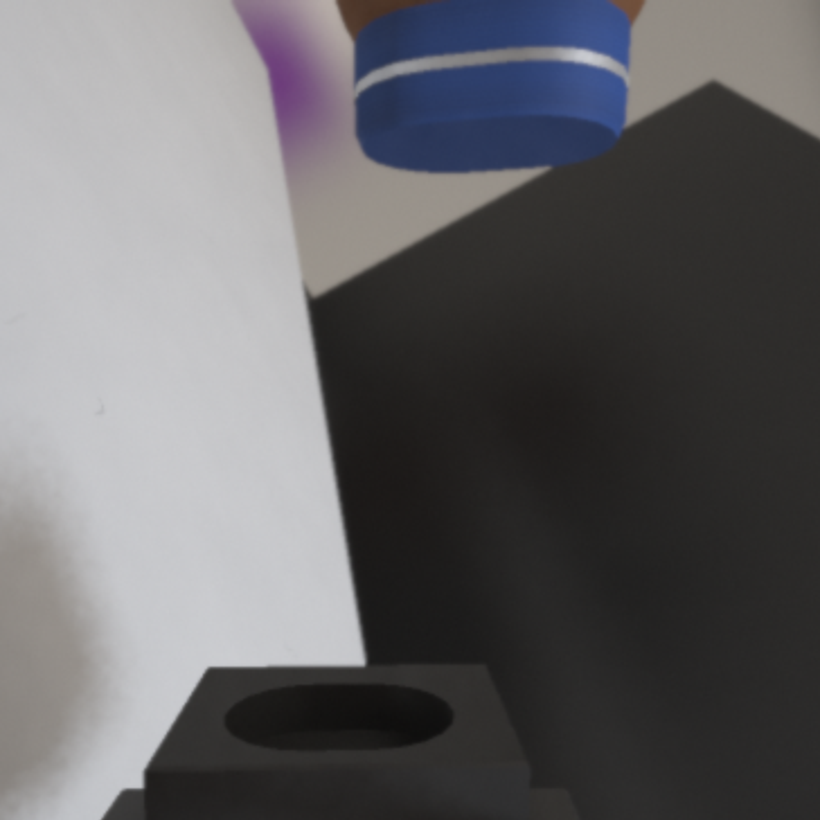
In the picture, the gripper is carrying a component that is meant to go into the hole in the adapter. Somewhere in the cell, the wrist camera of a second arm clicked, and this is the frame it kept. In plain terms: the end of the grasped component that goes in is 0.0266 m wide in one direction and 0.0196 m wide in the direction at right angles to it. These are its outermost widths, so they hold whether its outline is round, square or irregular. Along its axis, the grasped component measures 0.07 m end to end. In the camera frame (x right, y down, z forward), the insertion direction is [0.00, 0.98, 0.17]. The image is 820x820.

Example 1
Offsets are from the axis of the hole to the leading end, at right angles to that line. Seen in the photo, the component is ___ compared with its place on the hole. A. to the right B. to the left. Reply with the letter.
A
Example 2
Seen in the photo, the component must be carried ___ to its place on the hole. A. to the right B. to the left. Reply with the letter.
B
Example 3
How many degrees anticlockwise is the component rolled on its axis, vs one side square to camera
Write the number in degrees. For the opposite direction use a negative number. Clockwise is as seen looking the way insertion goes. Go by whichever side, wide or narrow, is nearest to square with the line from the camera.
-9
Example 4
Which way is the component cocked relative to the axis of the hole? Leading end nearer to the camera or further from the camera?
Further
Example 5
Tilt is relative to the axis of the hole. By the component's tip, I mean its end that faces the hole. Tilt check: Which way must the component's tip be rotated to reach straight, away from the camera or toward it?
The tip must be rotated 2° toward the camera.
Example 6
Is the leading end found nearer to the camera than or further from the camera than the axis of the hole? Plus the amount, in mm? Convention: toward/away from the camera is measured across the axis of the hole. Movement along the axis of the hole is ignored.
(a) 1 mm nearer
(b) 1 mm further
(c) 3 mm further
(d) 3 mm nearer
d
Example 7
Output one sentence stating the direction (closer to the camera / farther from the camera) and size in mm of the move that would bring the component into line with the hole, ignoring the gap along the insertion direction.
Move it 3 mm farther from the camera.
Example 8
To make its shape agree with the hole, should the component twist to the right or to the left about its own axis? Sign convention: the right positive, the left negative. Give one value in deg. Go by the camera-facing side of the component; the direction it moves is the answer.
17
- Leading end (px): [486, 148]
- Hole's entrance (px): [339, 713]
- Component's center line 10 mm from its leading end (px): [489, 37]
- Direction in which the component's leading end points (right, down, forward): [0.00, 0.98, 0.21]
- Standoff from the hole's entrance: 61 mm
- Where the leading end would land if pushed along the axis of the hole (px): [475, 725]
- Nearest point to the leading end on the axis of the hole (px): [333, 158]
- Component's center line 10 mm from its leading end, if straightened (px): [488, 38]
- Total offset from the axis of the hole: 16 mm
